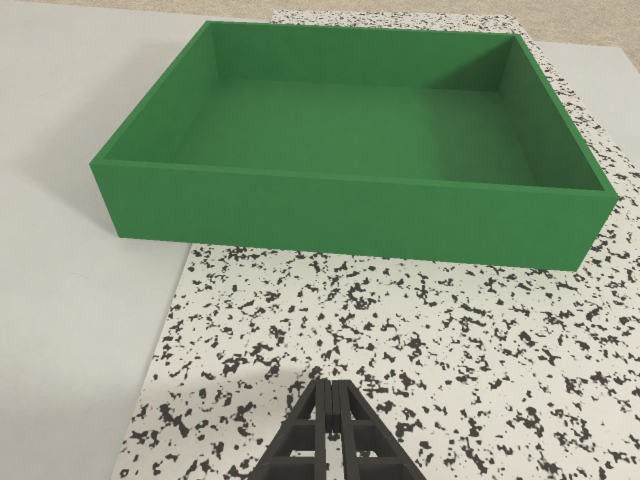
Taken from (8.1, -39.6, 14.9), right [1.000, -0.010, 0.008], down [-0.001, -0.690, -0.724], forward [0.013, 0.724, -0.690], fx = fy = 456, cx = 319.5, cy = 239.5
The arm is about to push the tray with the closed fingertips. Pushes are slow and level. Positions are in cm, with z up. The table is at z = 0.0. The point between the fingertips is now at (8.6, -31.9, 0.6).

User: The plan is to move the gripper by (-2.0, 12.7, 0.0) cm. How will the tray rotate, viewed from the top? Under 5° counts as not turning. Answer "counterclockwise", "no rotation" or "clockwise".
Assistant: clockwise
